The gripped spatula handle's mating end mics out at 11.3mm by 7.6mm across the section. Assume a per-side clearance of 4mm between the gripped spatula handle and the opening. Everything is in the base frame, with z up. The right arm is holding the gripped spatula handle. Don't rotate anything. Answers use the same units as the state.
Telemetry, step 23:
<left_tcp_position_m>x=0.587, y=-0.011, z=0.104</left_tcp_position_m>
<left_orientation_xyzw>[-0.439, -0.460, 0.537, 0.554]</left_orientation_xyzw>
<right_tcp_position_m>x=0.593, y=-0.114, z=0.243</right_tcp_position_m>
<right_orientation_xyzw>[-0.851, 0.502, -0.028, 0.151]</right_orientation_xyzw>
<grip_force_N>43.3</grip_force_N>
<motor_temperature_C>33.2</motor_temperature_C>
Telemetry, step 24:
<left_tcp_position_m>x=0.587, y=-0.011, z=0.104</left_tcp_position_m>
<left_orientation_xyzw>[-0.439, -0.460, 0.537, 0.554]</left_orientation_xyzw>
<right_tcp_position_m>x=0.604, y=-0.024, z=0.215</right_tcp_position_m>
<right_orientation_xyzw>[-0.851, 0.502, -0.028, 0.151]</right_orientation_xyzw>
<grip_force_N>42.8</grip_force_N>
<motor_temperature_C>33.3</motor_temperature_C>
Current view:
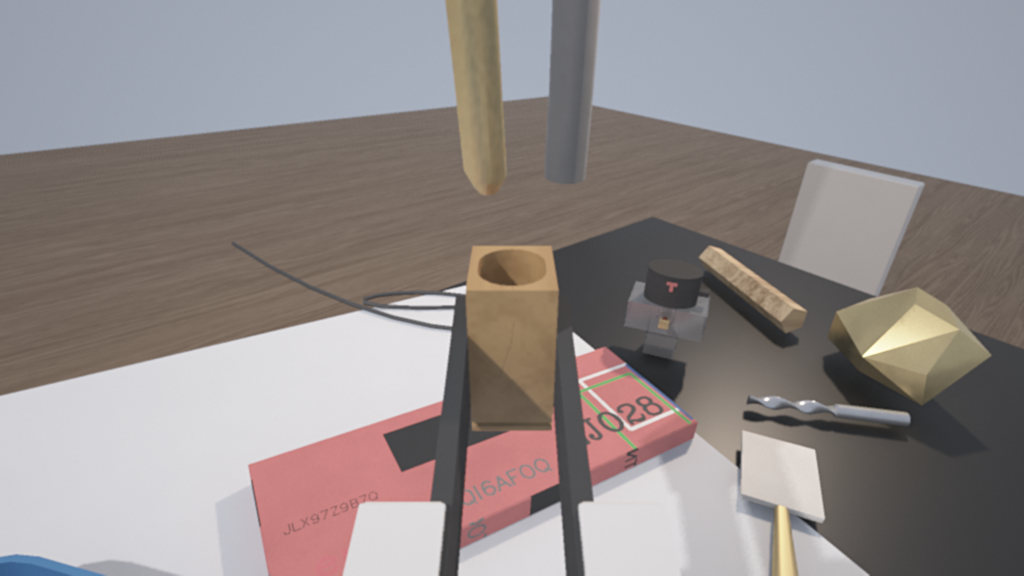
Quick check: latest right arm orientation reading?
[-0.851, 0.502, -0.028, 0.151]
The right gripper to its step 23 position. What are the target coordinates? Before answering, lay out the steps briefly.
Now at x=0.604, y=-0.024, z=0.215
Move by x=-0.011, y=-0.090, z=0.028
x: 0.604 - 0.011 = 0.593
y: -0.024 - 0.090 = -0.114
z: 0.215 + 0.028 = 0.243
So: x=0.593, y=-0.114, z=0.243
